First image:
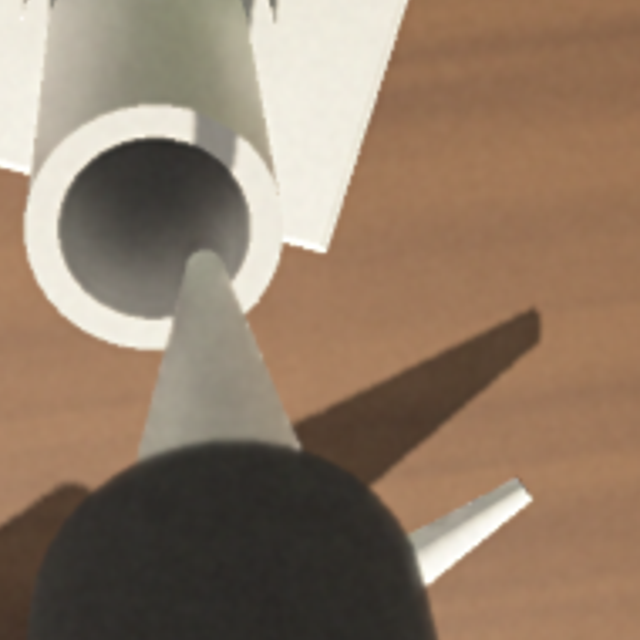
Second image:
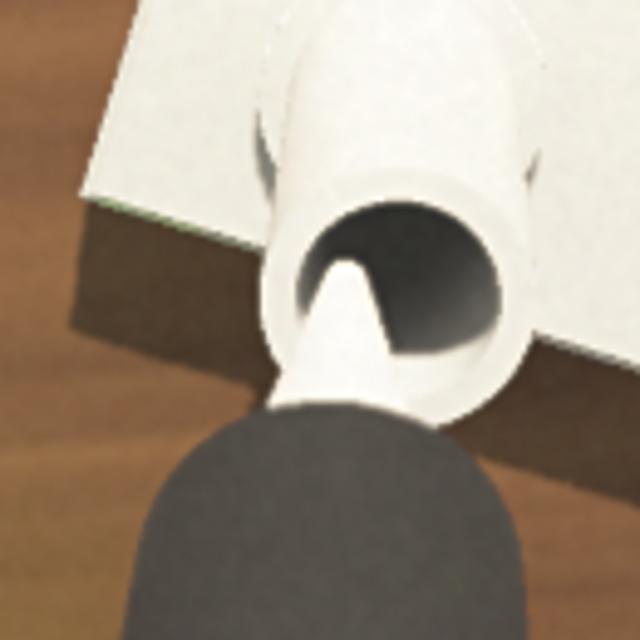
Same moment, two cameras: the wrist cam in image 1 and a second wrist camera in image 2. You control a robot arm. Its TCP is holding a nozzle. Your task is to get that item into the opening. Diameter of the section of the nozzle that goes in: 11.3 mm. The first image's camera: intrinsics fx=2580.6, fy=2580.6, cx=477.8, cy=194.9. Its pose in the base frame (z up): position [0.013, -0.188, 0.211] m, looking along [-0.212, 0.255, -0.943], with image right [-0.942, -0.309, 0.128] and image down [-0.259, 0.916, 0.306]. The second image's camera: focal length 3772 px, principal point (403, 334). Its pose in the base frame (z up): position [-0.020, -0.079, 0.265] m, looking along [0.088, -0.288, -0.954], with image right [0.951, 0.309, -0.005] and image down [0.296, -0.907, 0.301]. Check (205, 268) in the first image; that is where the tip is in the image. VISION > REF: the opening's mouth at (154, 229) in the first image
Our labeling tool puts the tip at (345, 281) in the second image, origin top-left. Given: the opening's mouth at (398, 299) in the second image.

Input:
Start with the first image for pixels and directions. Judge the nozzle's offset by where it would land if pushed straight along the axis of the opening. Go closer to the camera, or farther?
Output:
Closer.

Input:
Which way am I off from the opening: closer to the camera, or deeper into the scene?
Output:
Deeper into the scene.

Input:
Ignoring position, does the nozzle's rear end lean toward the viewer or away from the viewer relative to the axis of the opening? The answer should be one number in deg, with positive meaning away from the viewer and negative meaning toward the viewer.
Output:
0
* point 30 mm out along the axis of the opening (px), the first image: (160, 418)
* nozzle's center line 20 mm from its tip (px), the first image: (213, 392)
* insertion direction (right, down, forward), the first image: [-0.13, -0.31, 0.94]
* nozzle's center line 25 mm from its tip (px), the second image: (337, 425)
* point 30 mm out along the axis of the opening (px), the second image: (394, 476)
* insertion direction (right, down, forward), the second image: [0.01, -0.30, 0.95]
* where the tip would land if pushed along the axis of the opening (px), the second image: (346, 269)
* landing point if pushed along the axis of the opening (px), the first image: (203, 254)

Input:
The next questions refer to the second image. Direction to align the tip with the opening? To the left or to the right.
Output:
right

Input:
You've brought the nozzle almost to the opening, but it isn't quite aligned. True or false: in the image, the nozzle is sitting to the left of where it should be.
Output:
True
